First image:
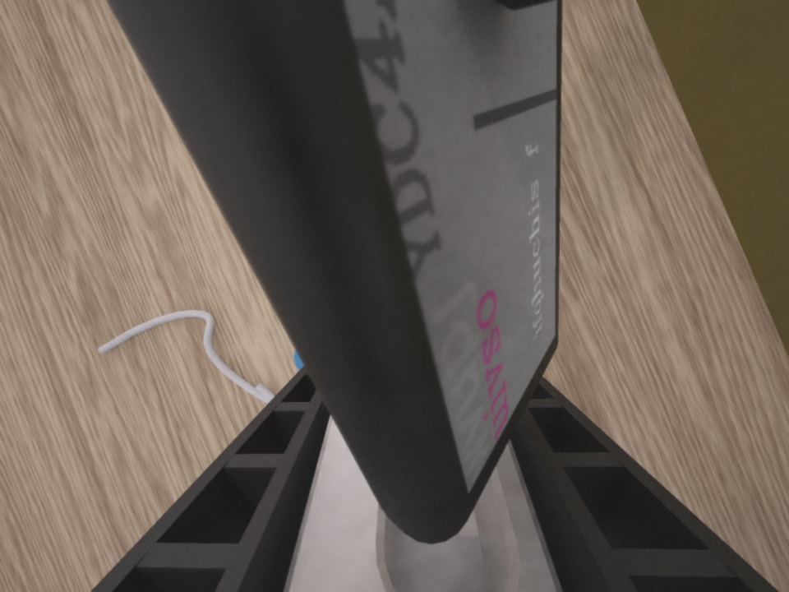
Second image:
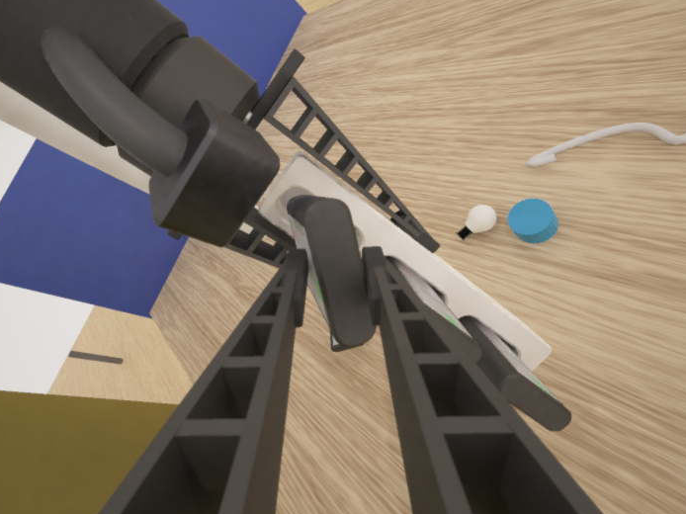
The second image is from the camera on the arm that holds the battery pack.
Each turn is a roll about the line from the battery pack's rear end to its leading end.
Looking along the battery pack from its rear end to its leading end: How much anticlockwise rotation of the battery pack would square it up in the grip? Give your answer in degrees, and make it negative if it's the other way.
-11.7
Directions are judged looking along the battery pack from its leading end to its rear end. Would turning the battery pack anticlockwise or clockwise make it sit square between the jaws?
Anticlockwise
